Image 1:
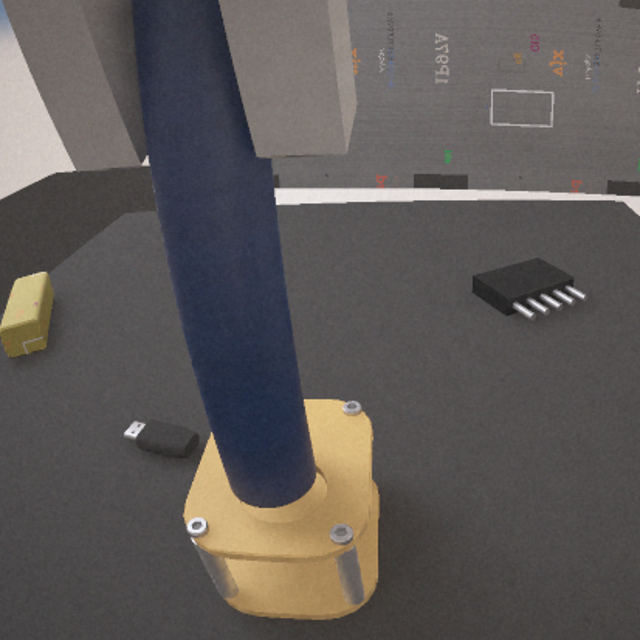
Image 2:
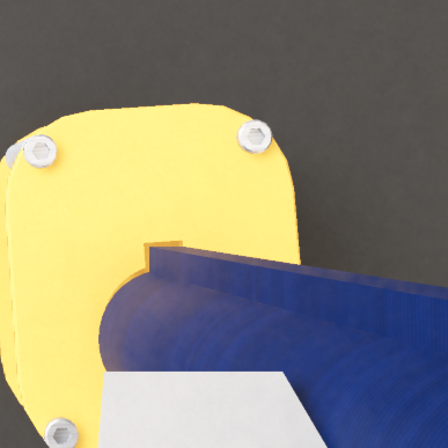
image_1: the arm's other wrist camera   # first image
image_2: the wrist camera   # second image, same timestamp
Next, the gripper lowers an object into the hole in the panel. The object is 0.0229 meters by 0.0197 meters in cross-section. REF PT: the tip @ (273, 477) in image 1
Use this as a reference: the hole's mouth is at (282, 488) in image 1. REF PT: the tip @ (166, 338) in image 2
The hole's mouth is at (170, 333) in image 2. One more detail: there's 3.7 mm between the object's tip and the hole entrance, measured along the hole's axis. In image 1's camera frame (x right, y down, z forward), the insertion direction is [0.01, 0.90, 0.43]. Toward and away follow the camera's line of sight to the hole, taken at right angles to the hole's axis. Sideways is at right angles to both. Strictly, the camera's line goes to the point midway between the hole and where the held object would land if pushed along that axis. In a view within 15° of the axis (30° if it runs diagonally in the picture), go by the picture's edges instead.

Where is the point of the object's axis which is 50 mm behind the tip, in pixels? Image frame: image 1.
(227, 271)

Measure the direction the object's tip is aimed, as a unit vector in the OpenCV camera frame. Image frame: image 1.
[0.01, 0.90, 0.43]

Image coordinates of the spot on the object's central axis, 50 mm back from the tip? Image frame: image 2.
(291, 401)

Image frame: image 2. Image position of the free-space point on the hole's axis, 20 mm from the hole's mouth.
(209, 351)

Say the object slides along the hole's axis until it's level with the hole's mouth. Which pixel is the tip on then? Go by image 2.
(160, 335)

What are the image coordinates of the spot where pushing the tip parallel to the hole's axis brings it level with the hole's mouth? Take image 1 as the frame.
(276, 488)

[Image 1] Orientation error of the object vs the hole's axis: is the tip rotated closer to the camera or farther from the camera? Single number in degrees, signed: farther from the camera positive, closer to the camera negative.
0

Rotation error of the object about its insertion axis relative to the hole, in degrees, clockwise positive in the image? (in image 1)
+4

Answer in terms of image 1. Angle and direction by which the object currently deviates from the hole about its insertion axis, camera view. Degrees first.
4° clockwise

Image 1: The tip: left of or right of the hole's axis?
left

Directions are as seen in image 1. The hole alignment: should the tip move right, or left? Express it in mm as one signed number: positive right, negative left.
1

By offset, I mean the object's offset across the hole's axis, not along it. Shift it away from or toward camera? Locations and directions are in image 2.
Away

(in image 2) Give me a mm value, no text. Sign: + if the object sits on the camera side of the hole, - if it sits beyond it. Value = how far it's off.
1
